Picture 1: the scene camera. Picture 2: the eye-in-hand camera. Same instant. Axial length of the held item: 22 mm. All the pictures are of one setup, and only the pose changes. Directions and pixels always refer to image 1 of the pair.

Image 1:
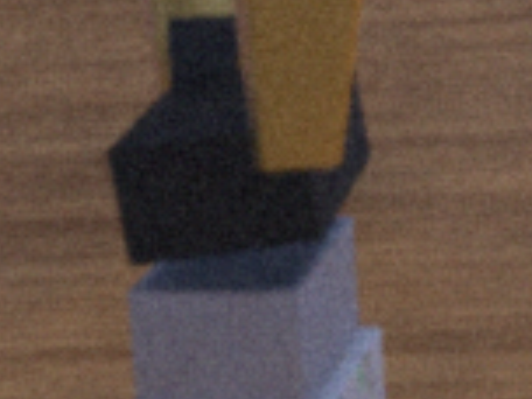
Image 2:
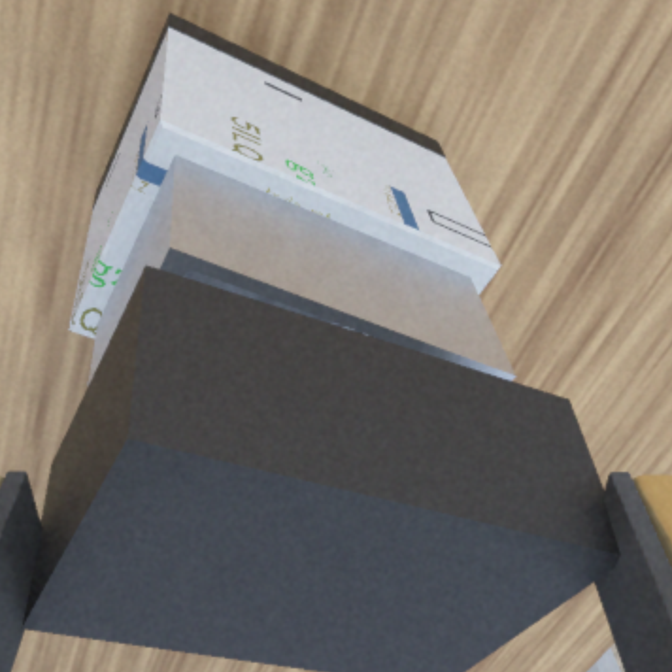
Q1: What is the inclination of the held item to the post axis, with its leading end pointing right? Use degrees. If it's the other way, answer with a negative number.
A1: 7
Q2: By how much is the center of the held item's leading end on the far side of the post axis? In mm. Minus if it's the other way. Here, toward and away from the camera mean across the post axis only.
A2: 0.4
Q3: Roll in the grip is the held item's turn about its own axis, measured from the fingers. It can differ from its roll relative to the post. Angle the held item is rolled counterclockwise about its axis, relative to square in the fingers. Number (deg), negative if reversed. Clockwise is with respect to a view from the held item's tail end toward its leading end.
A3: -27
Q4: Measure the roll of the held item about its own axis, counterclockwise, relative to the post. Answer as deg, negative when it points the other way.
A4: 2
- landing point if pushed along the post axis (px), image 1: (259, 251)
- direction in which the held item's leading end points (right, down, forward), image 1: [0.18, 0.97, 0.16]

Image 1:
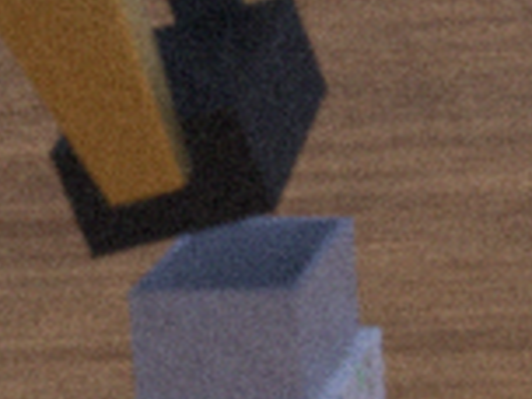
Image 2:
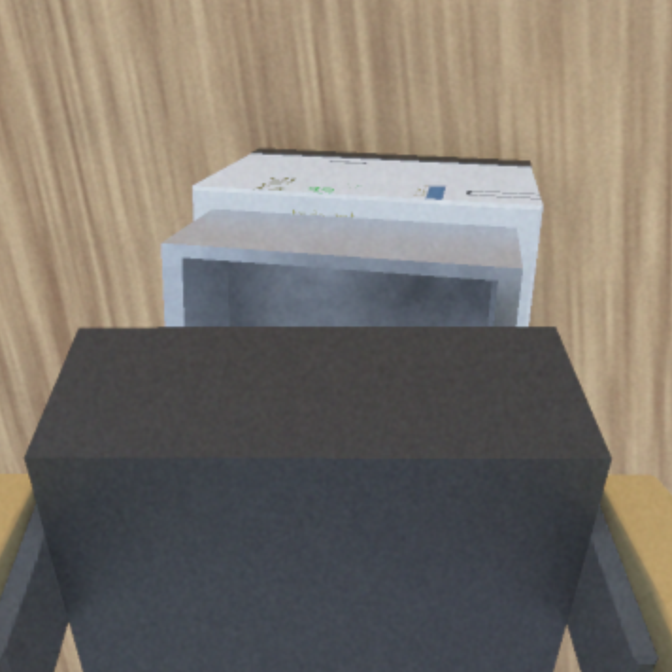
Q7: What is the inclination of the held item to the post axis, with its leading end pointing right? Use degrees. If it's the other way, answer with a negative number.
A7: 16
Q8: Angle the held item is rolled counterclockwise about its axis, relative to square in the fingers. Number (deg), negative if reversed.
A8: 0
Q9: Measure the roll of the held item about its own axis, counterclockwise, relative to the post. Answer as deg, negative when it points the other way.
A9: 0
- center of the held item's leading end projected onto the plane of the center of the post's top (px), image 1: (221, 254)
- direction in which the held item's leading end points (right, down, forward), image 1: [0.31, 0.90, 0.29]

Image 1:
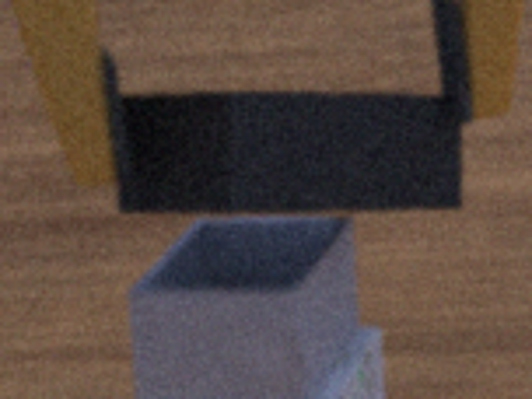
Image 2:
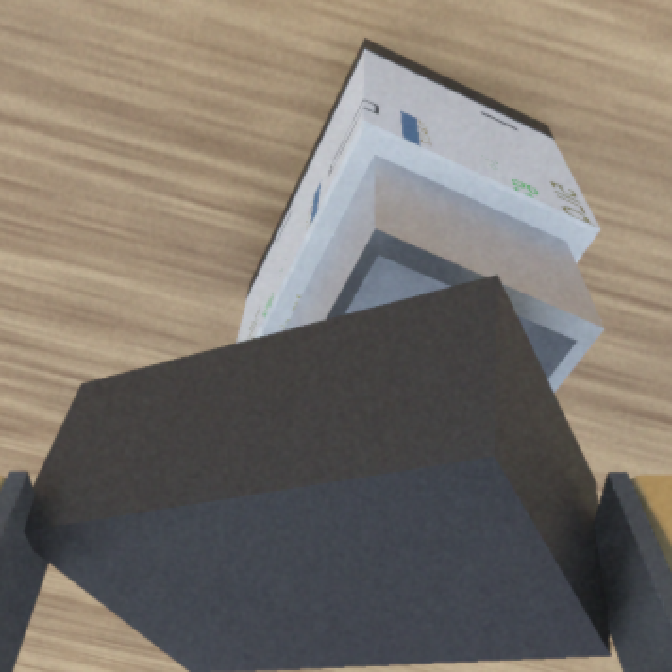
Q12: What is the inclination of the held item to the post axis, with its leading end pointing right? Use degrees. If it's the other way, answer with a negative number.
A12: -4
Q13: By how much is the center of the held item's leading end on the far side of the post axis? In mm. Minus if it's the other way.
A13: -4.1
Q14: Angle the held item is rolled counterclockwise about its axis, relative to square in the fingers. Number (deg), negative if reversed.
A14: 28
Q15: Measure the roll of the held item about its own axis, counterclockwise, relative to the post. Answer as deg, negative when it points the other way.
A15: -39
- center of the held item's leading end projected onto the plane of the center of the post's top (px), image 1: (293, 254)
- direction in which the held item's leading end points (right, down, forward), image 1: [0.01, 1.00, -0.10]

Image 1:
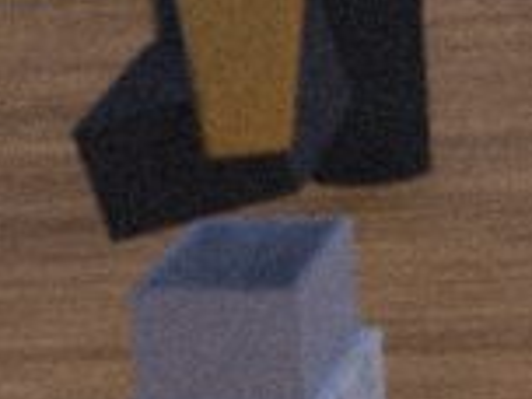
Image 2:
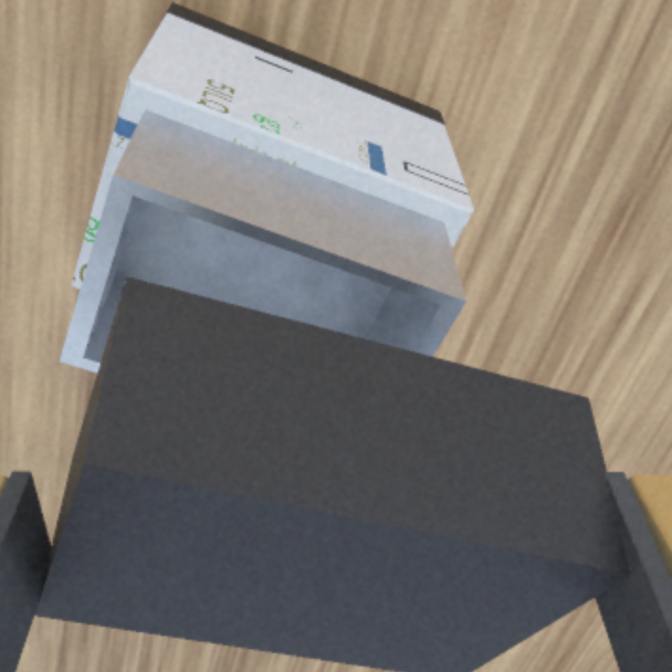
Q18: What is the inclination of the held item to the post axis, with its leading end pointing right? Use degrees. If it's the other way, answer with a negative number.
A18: 15
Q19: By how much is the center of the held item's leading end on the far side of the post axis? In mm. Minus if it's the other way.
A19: -8.4
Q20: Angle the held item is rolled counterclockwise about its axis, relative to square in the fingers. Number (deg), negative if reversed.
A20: -21
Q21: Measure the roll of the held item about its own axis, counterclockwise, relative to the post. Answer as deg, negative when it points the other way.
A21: 1
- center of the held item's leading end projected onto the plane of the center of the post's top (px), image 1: (244, 265)
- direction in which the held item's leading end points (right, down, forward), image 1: [0.30, 0.93, 0.19]
